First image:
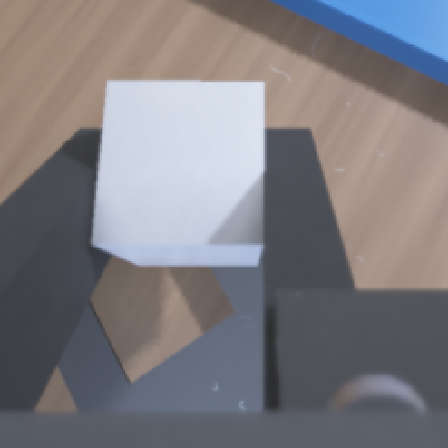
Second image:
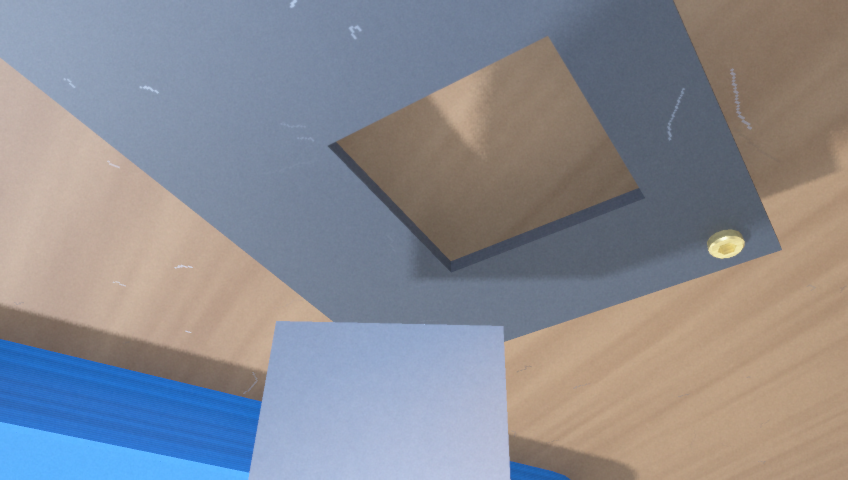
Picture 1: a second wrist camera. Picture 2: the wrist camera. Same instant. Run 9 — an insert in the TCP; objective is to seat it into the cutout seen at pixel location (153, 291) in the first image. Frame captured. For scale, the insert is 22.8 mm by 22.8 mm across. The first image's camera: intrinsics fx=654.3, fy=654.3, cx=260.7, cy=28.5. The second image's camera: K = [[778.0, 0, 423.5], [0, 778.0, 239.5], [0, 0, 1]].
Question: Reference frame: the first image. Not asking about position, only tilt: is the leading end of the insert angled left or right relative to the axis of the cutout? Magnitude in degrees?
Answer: 1.5° left
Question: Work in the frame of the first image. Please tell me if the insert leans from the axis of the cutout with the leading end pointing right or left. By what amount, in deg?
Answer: 1.5° left
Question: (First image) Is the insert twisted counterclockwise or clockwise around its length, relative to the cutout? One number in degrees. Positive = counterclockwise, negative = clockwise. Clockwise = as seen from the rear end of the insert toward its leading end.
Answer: -32.2
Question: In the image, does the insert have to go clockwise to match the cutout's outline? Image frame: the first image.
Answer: No.
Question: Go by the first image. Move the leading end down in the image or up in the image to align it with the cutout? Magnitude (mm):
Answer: 16.0 mm down
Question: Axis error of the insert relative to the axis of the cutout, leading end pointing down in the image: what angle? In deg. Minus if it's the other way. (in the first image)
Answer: +1.2
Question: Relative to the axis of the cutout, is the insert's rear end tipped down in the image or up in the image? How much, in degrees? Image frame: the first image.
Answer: 1.2° up
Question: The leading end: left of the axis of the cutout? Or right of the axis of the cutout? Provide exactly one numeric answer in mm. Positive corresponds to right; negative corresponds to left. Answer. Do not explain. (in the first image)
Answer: +10.9
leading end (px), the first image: (200, 205)
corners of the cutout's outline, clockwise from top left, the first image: (73, 272), (176, 207), (235, 312), (129, 384)
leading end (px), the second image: (392, 379)
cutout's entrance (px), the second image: (491, 172)
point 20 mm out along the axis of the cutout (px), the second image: (504, 323)
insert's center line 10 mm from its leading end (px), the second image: (387, 465)
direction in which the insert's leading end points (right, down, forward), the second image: [0.03, -0.77, 0.63]
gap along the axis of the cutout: 16.5 mm
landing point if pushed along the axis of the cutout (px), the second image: (396, 264)
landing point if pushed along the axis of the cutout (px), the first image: (206, 215)
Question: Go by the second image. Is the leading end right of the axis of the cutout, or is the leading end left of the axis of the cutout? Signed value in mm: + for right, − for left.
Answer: -11.4
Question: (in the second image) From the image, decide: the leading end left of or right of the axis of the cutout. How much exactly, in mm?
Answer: 11.4 mm left
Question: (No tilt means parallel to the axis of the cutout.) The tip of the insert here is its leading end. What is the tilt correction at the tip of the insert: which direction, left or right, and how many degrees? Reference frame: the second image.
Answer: Left, 1.6°
